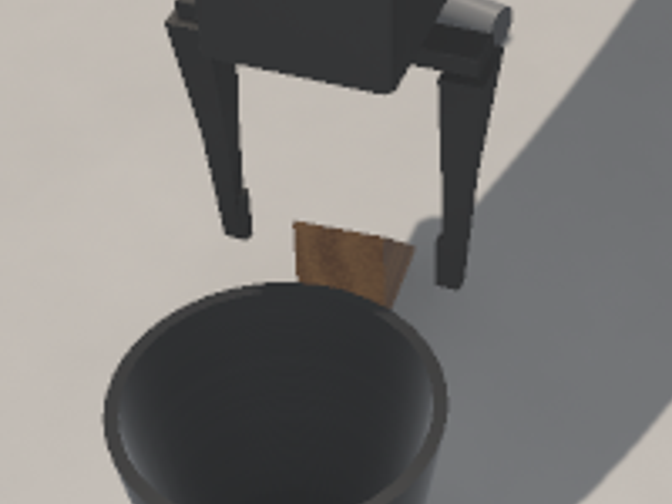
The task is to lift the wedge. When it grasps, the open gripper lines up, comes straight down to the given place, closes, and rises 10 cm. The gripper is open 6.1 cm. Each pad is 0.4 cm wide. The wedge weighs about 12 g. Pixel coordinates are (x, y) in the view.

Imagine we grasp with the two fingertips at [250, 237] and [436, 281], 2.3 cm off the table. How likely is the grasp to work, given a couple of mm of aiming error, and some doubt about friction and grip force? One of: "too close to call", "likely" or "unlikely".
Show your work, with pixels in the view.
Way in: clear.
The fingers overlap it by 1.4 cm from their tips.
Width at the pads: 2.8 cm
Once gripped, the pads press on it head-on.
Weight: about 12 g
Center of mass: [352, 261], 1.0 cm horizontally from the middle of where it's gripped
The pads can hold that.
Answer: likely
